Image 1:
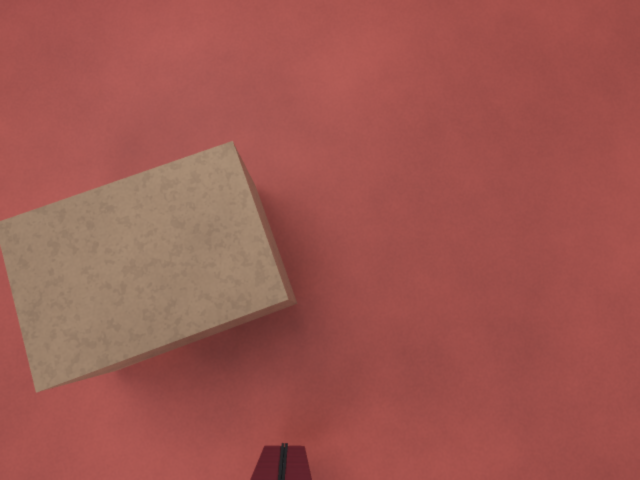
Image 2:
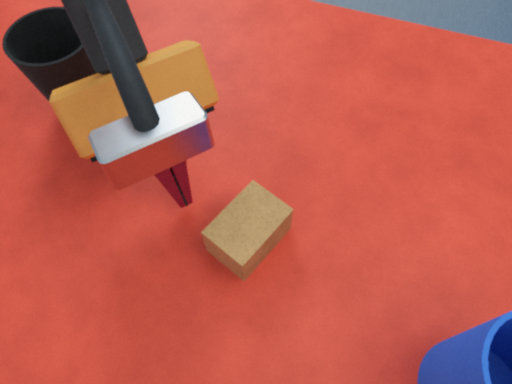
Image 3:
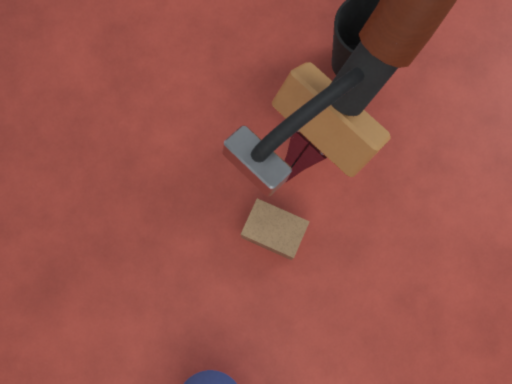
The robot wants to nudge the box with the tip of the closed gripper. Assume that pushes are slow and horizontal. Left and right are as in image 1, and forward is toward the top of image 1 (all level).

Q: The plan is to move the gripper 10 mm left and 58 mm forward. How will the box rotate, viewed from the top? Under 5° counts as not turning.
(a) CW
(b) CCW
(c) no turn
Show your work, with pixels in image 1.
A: The push goes from (285, 460) to (255, 255).
In image 1, it goes mostly up.
The center of mass is at (167, 268). Projected to the push's height, it's at (176, 271).
The push's line passes right of the center of mass.
Pushing up, right of the center of mass, turns it counterclockwise.
Answer: b

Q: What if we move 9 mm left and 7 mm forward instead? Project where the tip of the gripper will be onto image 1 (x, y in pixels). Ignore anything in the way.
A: (253, 433)

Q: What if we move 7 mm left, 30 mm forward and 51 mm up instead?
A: (222, 375)

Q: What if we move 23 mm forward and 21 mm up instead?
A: (279, 389)
